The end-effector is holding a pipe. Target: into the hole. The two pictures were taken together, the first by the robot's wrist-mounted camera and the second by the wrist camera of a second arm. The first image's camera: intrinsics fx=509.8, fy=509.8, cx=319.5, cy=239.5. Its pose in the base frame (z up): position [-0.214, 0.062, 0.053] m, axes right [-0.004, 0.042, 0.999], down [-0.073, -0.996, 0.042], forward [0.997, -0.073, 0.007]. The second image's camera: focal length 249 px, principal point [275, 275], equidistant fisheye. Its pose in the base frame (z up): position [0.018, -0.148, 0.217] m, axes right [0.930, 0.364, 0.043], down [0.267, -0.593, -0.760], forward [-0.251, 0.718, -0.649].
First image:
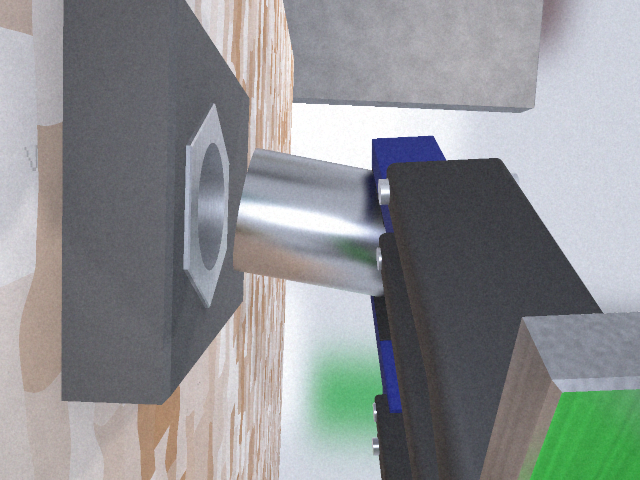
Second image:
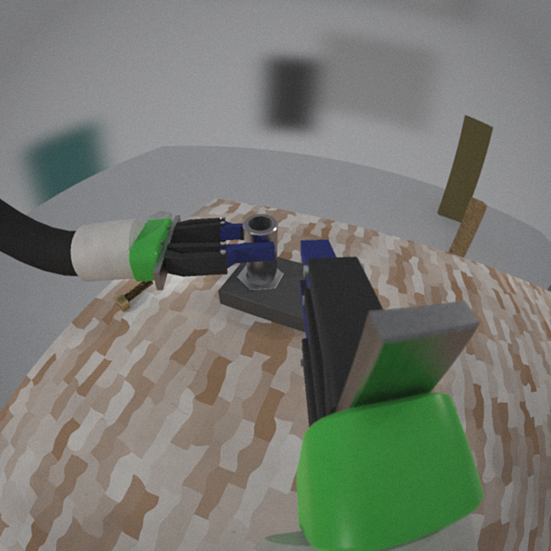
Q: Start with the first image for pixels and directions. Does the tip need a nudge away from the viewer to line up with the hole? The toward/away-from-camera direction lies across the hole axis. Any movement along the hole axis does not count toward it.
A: No
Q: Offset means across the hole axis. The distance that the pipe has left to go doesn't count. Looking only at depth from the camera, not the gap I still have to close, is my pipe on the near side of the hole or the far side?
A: It's on the far side.
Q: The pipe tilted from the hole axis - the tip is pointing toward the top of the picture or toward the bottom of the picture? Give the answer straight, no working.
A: Up
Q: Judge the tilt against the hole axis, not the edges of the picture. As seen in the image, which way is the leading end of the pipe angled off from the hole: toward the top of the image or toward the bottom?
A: top
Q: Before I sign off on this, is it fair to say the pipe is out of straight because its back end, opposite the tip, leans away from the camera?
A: Yes
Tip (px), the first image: [246, 209]
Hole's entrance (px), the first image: [212, 207]
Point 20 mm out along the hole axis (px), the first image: [285, 210]
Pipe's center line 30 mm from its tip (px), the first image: [352, 229]
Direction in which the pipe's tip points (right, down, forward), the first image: [-0.98, -0.18, -0.04]
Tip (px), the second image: [262, 269]
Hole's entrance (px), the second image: [260, 275]
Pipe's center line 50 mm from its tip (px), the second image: [260, 236]
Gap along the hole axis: 9.1 mm
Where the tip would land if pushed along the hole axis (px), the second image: [262, 275]
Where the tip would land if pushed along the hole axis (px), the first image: [214, 208]
